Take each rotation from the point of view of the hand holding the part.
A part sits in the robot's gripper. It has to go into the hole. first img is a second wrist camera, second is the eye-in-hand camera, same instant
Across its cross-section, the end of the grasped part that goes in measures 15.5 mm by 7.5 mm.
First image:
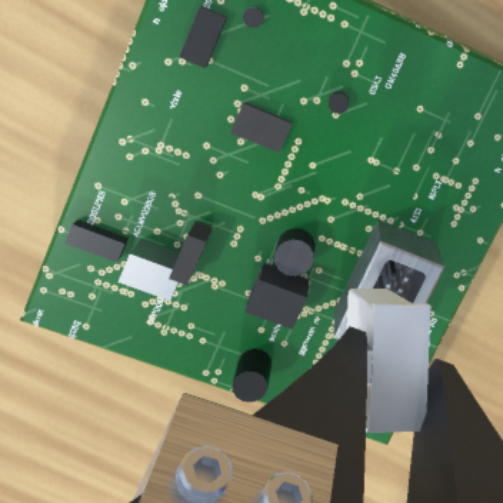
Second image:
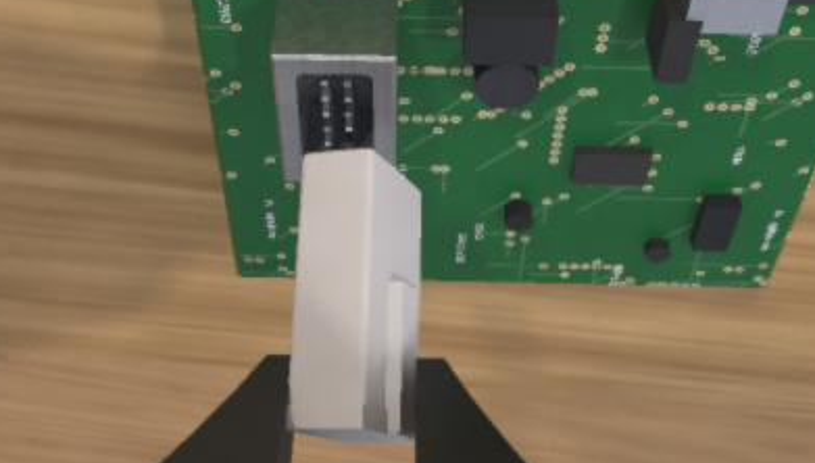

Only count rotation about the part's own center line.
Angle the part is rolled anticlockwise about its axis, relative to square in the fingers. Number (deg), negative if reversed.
19
